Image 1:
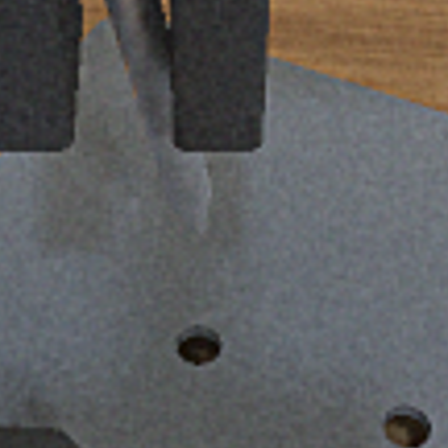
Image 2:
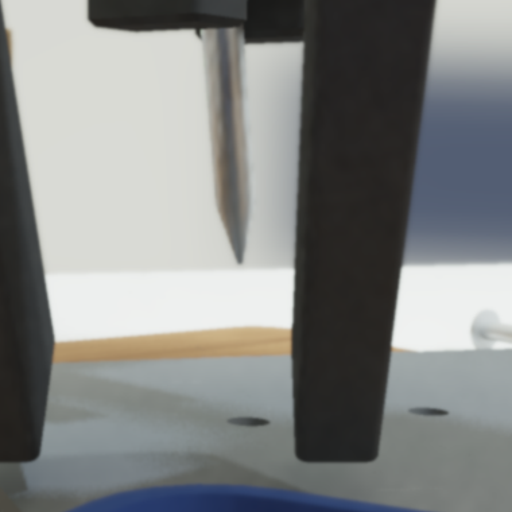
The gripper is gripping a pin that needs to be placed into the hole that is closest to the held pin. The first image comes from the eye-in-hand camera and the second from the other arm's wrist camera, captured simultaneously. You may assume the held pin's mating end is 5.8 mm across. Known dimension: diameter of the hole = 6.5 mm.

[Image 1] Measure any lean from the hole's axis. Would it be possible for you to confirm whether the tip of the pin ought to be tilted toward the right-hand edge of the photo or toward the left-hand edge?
It ought to be tilted toward the left-hand edge.

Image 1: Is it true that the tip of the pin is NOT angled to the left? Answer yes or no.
yes

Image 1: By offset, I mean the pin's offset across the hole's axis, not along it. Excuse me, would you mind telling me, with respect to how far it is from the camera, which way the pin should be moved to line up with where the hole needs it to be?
Nearer the camera

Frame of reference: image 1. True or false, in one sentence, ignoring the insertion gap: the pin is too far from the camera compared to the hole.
True, it is too far from the camera.

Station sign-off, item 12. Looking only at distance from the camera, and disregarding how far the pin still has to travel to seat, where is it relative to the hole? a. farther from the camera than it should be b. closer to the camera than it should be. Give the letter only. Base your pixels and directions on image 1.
a
